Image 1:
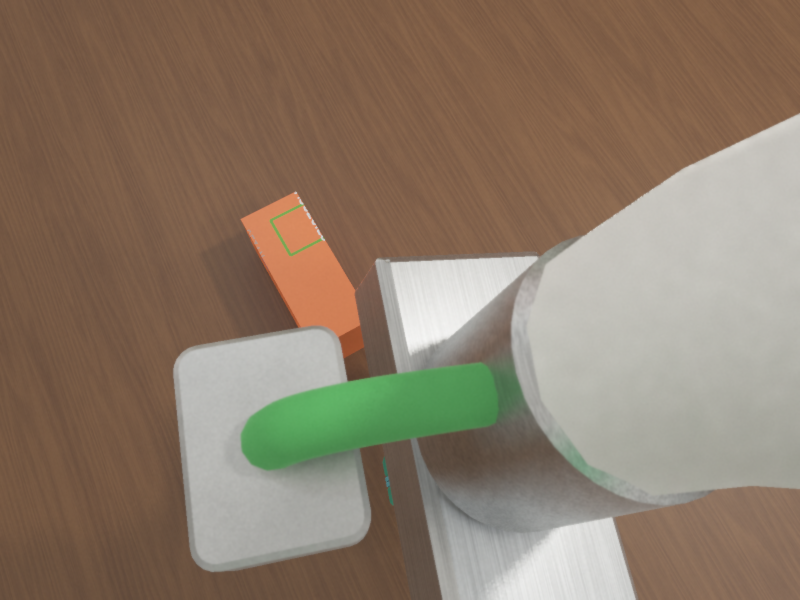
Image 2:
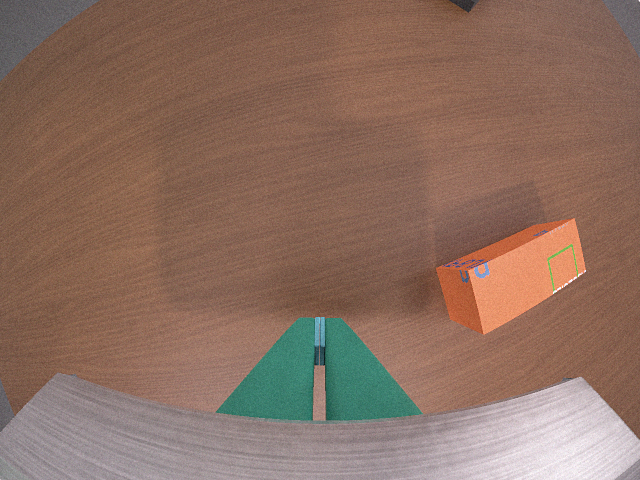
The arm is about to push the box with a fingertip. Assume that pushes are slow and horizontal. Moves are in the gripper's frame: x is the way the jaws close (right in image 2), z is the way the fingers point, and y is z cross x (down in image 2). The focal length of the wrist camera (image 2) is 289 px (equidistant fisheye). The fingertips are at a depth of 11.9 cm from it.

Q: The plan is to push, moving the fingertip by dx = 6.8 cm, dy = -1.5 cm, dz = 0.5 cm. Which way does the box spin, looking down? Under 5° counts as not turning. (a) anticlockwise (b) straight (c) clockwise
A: b

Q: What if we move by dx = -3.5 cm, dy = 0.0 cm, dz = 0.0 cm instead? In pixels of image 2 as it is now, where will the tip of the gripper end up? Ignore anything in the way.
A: (240, 323)

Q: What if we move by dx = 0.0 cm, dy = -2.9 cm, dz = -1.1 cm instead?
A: (320, 274)

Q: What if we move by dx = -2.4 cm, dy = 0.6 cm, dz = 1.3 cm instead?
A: (269, 321)

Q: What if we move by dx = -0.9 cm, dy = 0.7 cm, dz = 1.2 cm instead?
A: (301, 326)

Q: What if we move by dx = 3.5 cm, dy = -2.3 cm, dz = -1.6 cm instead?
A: (418, 294)
